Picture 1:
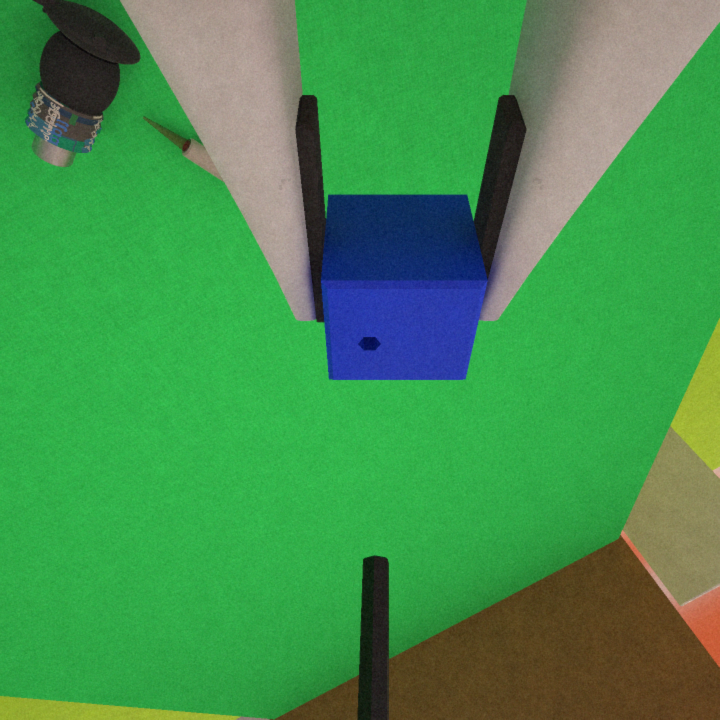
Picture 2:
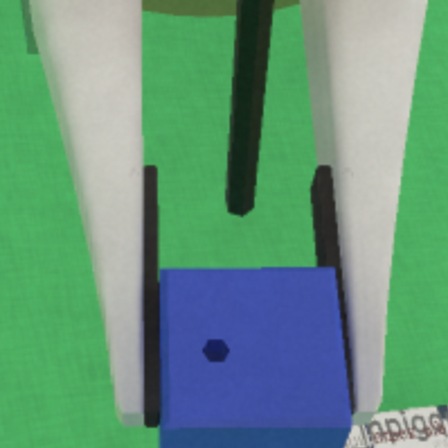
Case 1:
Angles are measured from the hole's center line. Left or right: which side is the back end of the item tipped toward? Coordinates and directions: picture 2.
Left

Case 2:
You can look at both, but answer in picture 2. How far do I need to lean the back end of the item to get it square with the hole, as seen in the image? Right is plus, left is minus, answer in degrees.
1.9°

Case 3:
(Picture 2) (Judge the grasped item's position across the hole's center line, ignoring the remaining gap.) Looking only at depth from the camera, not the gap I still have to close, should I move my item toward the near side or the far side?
Toward the near side.

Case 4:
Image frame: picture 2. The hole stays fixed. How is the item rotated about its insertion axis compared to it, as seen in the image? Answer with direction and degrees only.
clockwise 22.0 degrees

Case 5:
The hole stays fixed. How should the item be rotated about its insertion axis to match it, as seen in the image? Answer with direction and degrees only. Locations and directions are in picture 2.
counterclockwise 22.0 degrees

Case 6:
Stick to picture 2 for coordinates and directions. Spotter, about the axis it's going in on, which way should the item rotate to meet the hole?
Counterclockwise
